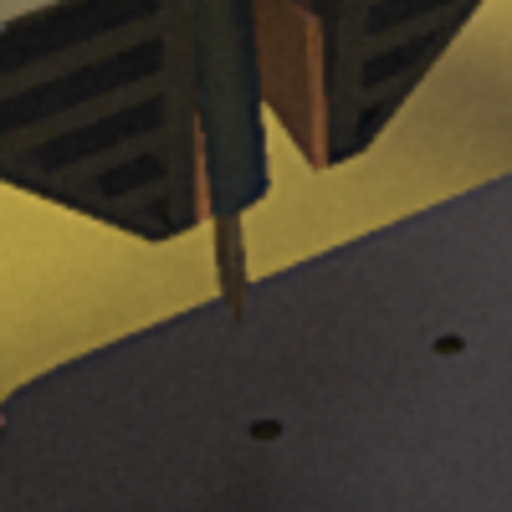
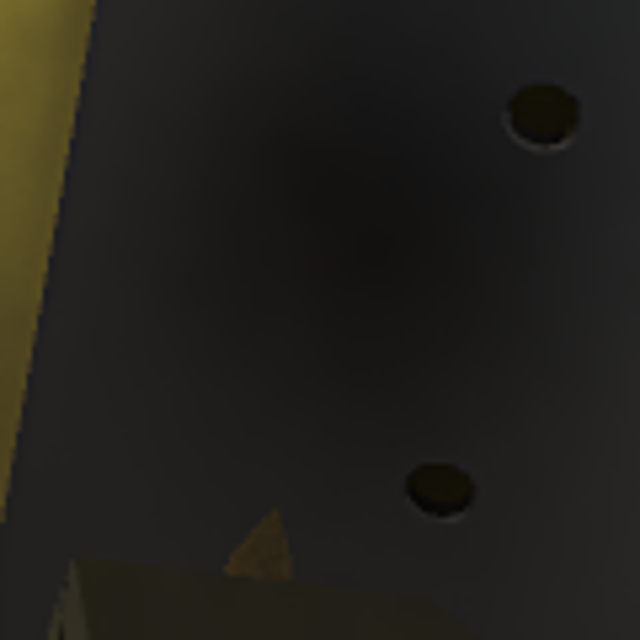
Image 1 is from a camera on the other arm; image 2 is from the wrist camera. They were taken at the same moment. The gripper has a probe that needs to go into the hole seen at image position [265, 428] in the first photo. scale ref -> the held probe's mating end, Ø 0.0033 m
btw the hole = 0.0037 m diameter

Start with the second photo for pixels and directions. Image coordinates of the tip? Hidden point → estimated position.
(275, 512)

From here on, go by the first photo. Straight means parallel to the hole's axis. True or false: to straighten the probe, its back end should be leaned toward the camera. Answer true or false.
true

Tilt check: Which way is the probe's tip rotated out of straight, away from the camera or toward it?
The tip is rotated 2.4° toward the camera.

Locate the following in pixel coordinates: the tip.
(237, 322)

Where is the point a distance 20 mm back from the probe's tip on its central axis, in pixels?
(221, 175)

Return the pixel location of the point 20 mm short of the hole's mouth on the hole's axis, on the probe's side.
(250, 291)

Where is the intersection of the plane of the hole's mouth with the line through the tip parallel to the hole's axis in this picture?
(243, 379)

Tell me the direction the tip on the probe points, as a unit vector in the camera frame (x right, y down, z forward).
[-0.02, 0.79, 0.61]

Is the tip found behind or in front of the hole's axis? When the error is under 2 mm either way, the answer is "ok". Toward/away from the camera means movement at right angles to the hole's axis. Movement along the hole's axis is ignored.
Behind

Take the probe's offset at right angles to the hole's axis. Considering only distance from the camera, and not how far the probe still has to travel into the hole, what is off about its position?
It is too far from the camera

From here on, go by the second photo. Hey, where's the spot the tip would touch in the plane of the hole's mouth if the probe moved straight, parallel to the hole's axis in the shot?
(294, 419)

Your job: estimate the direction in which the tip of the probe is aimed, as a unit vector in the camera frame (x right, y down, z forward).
[0.28, -0.39, 0.87]

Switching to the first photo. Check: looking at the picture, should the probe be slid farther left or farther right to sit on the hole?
Farther right

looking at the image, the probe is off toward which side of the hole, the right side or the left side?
the left side

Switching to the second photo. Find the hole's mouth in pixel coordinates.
(440, 493)

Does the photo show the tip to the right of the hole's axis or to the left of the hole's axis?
Left

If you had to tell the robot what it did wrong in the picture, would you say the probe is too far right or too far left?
I'd say it's too far left.
